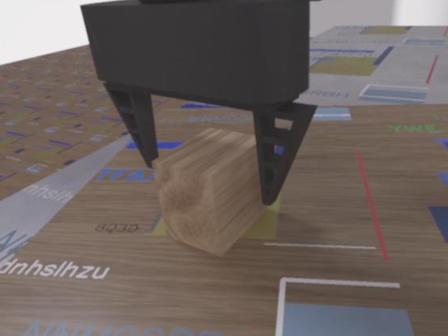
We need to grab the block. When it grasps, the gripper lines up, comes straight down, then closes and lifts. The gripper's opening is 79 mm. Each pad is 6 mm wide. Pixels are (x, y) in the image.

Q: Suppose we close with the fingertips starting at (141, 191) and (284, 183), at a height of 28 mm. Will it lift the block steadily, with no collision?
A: Yes.
